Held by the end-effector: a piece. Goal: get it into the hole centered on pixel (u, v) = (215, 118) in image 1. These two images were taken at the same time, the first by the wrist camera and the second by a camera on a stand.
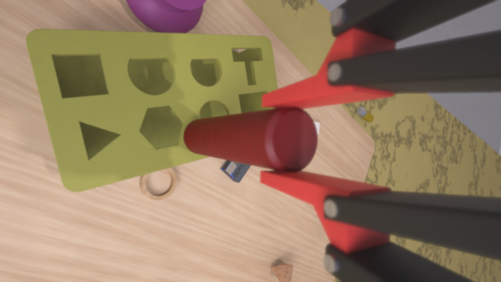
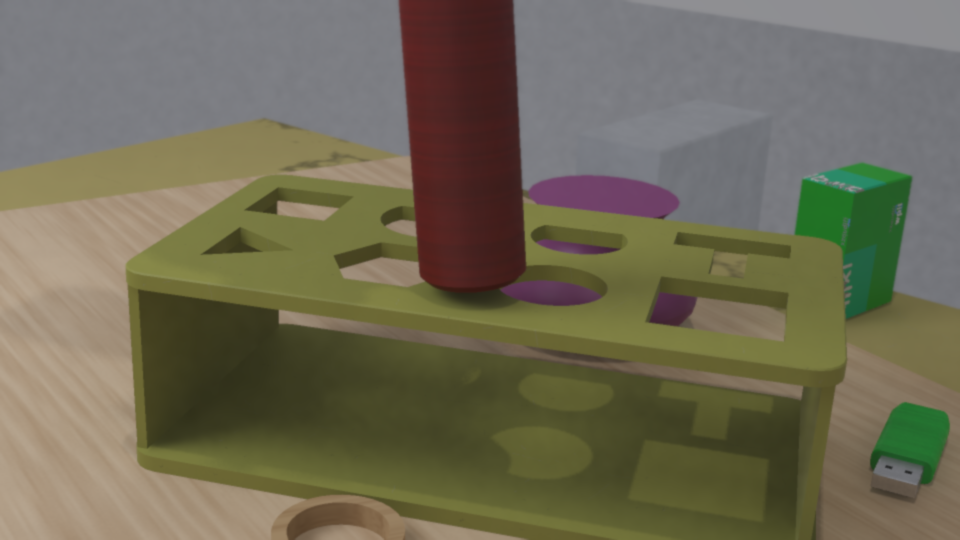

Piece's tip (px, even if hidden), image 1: (199, 136)
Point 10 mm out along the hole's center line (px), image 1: (221, 117)
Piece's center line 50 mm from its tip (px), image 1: (227, 137)
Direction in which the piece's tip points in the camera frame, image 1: [-0.50, -0.03, 0.87]
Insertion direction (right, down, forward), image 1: [-0.59, -0.02, 0.81]
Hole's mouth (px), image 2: (551, 284)
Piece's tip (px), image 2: (473, 277)
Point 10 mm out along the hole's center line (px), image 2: (554, 248)
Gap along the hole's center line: 3.8 mm
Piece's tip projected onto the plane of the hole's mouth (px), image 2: (472, 291)
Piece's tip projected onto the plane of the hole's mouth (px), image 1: (197, 136)
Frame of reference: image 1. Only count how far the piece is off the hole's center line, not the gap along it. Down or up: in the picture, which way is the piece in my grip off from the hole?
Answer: down
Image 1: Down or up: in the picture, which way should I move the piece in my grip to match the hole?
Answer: up
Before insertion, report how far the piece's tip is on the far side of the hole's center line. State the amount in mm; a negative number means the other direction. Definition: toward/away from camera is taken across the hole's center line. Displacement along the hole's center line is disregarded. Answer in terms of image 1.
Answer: -16.4
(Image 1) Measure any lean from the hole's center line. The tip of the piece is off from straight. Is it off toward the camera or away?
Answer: away
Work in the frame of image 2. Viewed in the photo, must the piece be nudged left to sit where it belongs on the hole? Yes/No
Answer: No
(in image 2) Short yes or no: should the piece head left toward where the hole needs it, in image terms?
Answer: No
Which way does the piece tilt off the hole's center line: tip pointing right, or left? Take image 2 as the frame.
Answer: Right
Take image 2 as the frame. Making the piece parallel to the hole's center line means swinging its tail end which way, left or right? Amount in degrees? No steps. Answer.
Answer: Right, 6 degrees
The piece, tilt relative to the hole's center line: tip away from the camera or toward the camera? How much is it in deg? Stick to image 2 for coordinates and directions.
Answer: Toward, 2 degrees
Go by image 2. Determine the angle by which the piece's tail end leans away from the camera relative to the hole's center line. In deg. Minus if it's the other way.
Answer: 2
